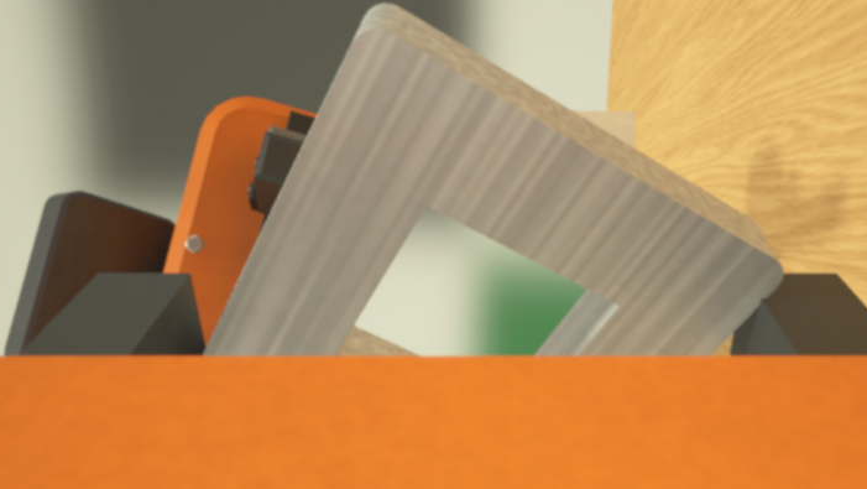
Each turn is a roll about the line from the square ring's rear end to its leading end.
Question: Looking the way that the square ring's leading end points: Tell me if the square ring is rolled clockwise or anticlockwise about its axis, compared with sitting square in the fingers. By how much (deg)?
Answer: clockwise, 31°
